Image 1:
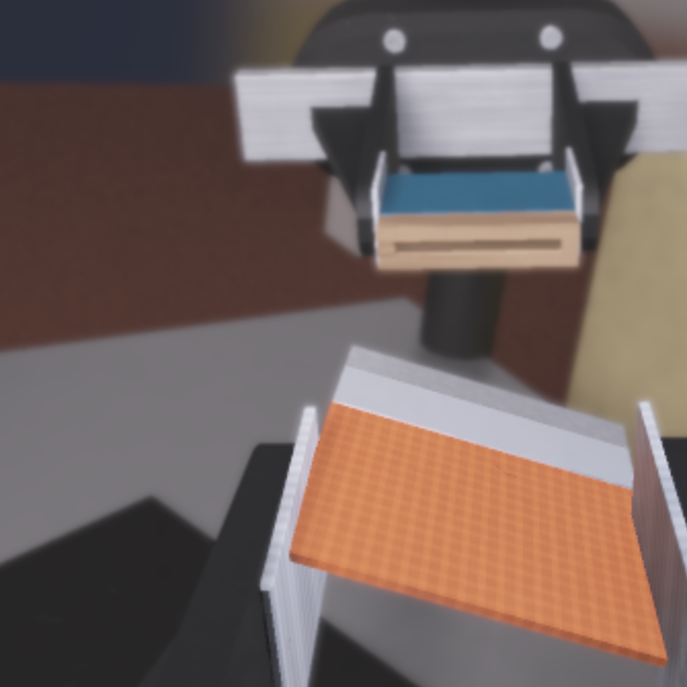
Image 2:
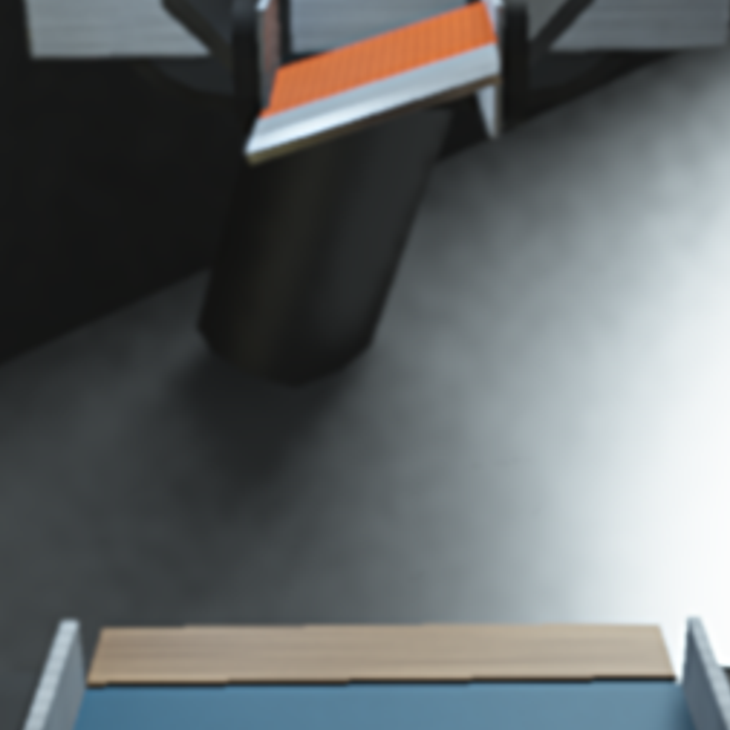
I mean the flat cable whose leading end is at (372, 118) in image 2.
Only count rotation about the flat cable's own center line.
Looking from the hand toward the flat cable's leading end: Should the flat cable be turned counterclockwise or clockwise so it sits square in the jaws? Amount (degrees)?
counterclockwise, 18 degrees

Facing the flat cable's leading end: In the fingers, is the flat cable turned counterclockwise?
yes

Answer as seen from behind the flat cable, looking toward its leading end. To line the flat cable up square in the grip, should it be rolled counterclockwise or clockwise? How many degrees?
counterclockwise, 18 degrees

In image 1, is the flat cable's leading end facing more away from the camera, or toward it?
away

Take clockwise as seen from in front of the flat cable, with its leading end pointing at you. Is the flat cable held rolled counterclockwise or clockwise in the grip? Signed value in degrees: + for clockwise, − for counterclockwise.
-18
